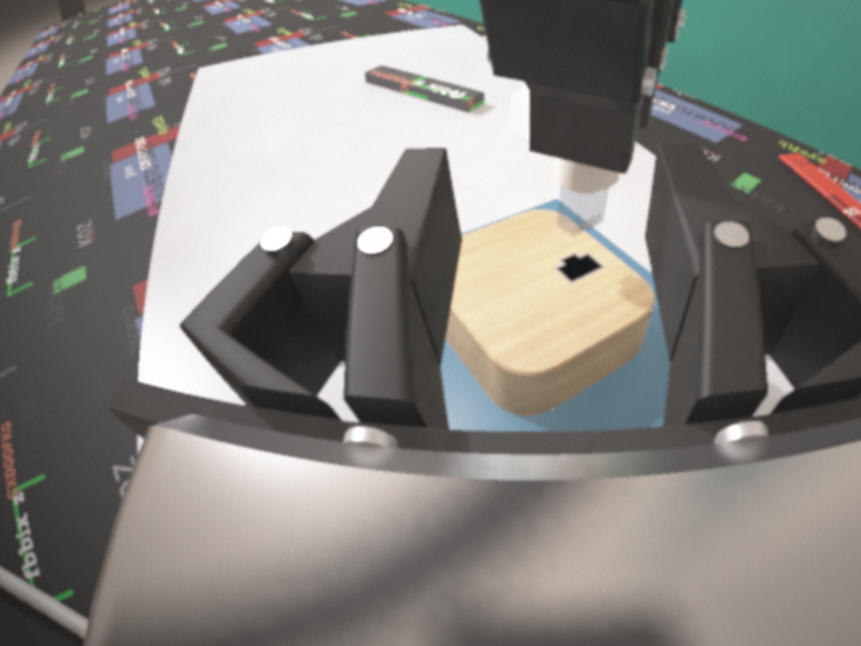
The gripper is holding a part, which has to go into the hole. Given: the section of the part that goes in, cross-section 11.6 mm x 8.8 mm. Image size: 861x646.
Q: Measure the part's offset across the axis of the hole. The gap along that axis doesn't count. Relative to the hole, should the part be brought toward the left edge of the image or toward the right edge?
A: It should be brought toward the right edge.

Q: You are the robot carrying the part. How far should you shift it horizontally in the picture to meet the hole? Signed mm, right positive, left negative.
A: +1.7 mm

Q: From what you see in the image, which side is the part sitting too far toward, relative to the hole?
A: The left
